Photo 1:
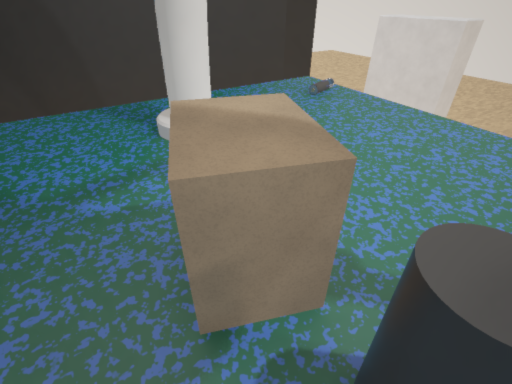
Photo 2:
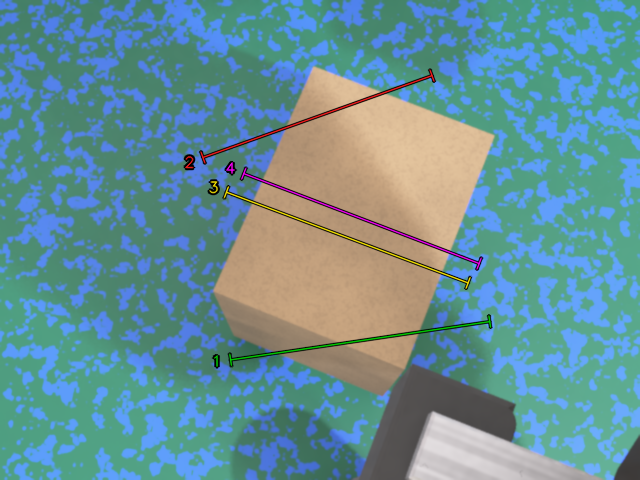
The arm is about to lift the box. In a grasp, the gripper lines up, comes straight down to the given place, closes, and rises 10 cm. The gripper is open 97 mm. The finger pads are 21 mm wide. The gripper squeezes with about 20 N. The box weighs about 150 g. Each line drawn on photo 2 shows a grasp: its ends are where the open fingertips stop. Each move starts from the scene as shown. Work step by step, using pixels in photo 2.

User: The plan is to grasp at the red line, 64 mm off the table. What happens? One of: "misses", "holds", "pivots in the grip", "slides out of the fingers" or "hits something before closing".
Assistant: Open fingertips: (202, 157) and (432, 75)
Way in: clear.
The fingers overlap it by 32 mm from their tips.
They meet a corner or a slope.
That's too steep for friction to hold.
Answer: slides out of the fingers

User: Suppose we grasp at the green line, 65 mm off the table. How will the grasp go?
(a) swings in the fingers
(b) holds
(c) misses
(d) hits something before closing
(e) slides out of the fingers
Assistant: Open fingertips: (230, 359) and (489, 321)
Way in: clear.
The fingers overlap it by 31 mm from their tips.
They meet a corner or a slope.
That's too steep for friction to hold.
Answer: e
